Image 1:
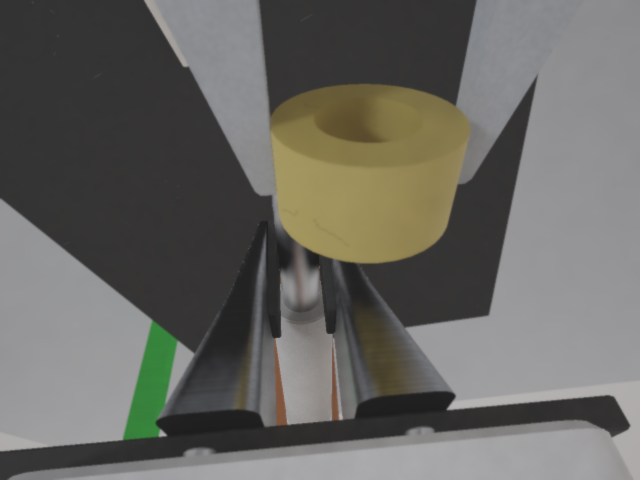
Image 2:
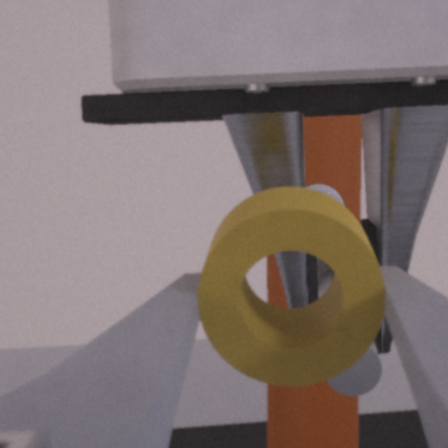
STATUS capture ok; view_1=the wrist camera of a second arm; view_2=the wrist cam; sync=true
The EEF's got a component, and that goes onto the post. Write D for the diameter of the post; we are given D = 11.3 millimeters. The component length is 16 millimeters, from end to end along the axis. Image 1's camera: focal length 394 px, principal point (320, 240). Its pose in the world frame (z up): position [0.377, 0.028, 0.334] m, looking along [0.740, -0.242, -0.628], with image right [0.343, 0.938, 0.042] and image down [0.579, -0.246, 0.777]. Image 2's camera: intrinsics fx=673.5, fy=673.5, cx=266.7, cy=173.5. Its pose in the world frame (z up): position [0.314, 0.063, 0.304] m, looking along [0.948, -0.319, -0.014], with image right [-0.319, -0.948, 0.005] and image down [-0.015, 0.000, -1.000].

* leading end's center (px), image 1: (362, 206)
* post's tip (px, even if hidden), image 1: (293, 174)
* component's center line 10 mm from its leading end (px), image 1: (365, 155)
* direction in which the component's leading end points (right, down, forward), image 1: [0.01, 0.76, 0.65]
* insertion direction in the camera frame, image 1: [0.01, 0.76, 0.65]
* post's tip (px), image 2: (353, 370)
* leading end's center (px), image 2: (289, 265)
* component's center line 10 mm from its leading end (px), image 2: (290, 285)
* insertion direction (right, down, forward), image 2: [0.02, -0.20, 0.98]
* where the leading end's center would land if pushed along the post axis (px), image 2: (289, 253)
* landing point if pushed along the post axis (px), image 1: (359, 238)
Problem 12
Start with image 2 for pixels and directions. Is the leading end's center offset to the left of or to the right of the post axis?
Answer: left
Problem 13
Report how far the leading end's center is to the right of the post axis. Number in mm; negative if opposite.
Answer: -9.0
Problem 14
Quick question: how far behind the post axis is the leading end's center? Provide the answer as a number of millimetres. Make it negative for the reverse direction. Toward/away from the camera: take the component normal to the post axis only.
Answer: -25.9
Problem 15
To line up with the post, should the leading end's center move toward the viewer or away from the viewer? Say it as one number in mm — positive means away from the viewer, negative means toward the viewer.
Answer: 25.9
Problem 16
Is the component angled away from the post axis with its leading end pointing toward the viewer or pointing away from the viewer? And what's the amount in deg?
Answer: 0 degrees
